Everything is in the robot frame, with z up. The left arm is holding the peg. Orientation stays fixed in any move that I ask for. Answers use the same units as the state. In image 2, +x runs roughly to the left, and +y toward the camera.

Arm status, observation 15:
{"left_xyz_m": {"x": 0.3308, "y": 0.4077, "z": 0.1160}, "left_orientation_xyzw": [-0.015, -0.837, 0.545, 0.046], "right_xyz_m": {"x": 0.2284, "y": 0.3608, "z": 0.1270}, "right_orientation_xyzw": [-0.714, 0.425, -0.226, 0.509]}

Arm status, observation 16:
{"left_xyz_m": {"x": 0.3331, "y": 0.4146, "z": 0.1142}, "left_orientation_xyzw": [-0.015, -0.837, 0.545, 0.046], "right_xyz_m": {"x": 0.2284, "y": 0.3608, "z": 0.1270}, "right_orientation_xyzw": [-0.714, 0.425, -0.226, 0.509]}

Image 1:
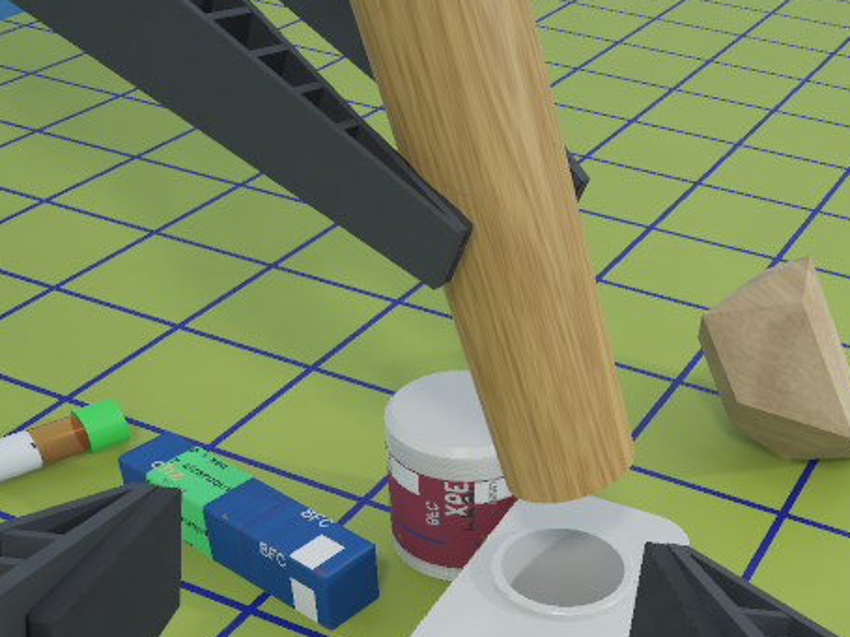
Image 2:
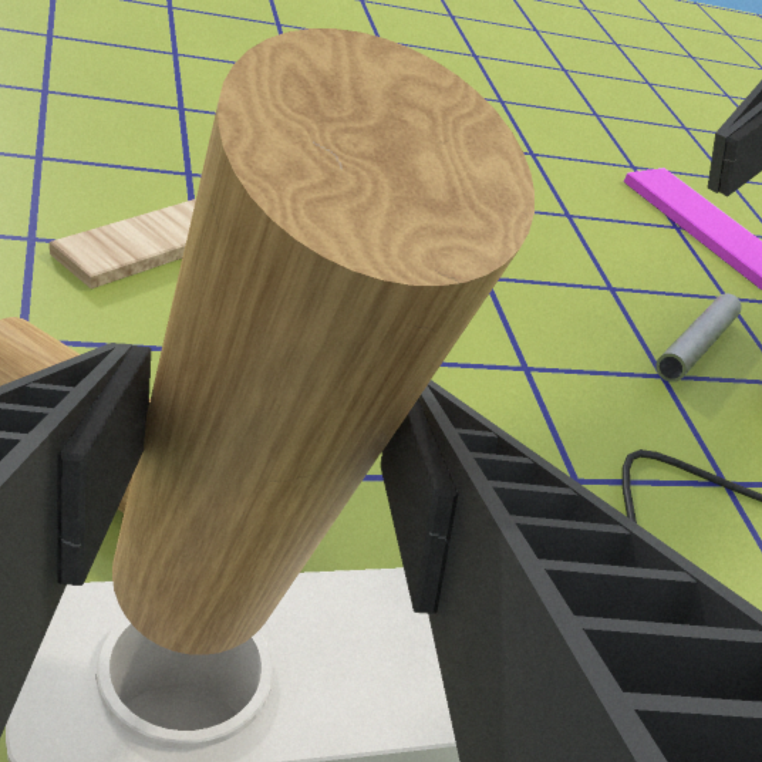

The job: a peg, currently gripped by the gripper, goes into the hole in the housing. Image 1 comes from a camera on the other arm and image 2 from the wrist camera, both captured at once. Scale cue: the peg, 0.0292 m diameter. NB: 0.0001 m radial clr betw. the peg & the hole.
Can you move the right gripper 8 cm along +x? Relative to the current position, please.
{"x": 0.0800, "y": 0.0000, "z": 0.0000}
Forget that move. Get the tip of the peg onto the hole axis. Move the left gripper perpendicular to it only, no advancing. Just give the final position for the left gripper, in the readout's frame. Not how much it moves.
{"x": 0.3331, "y": 0.4146, "z": 0.1142}
